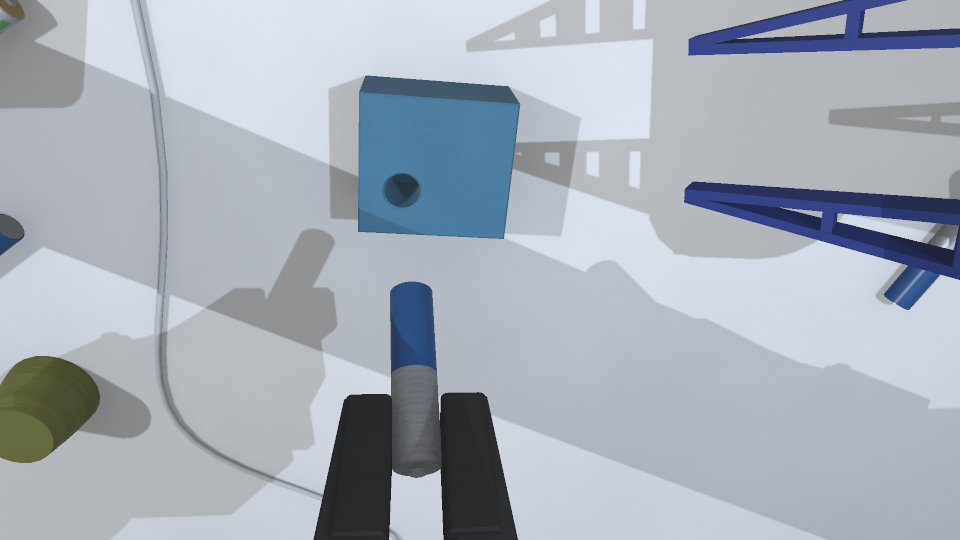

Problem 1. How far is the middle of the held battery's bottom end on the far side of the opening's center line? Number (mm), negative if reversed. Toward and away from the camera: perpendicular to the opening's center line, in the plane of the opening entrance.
9.3
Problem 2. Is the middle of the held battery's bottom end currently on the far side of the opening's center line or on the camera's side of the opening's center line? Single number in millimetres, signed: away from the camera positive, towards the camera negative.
9.3
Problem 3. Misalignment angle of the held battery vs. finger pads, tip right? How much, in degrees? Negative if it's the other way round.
-1.9
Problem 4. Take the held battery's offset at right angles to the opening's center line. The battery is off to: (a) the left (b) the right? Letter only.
b
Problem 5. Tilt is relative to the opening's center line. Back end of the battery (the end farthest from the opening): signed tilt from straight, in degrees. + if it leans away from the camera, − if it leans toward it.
28.5°
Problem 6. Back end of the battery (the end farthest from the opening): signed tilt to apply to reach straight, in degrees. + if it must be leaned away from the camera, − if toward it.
-28.5°
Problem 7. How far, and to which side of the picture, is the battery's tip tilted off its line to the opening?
3.0° to the left
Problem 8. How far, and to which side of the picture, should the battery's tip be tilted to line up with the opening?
3.0° to the right
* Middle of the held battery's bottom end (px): (411, 292)
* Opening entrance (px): (402, 191)
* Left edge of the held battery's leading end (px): (390, 292)
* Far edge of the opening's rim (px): (401, 208)
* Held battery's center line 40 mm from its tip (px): (416, 450)
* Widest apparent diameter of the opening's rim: 36 px
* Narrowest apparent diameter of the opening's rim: 34 px
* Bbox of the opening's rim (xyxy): [384, 174, 420, 208]
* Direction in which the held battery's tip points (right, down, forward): [-0.08, -0.83, 0.56]
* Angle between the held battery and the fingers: 24.1 degrees
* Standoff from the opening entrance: 46.0 mm
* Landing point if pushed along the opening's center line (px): (412, 220)
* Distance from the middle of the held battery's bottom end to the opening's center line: 9.8 mm
